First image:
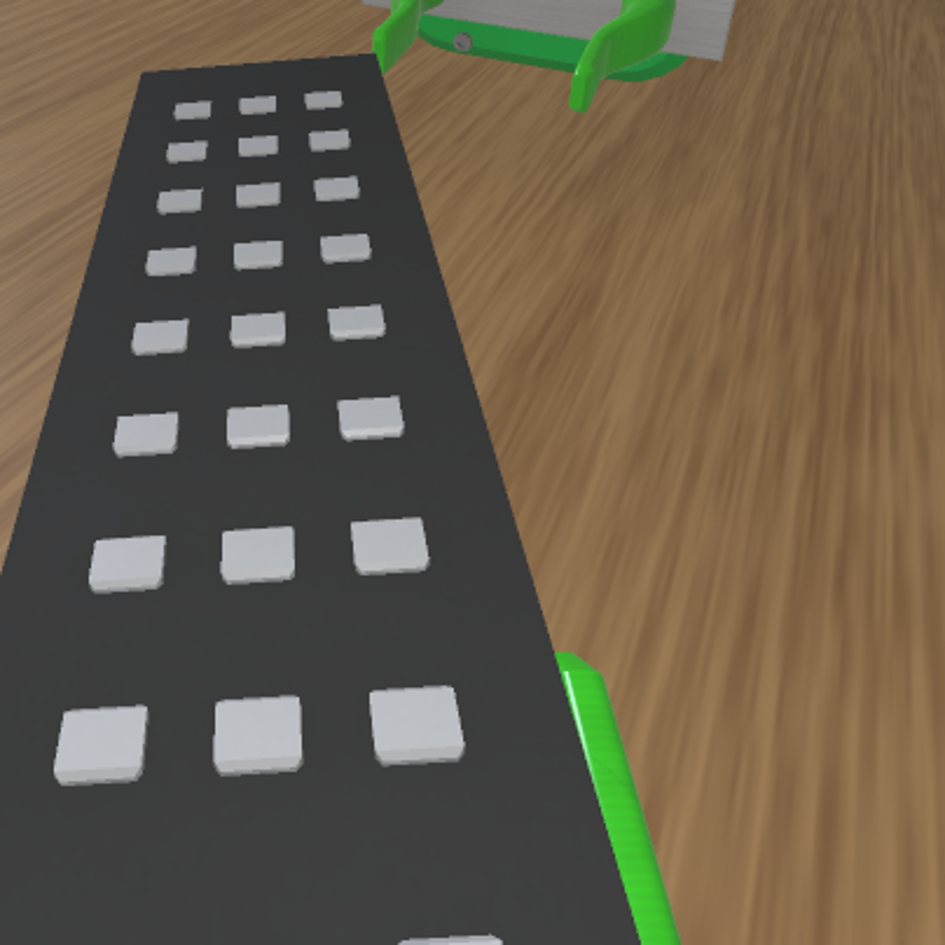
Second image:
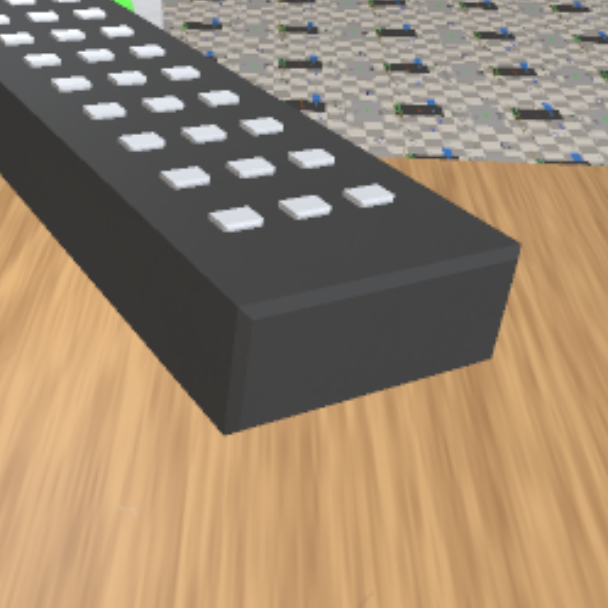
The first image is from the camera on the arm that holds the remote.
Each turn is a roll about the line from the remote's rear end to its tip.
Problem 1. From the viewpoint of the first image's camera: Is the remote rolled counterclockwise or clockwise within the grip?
counterclockwise

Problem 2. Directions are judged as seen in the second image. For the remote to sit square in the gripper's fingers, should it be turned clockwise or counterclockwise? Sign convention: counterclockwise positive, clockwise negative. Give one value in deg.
+5
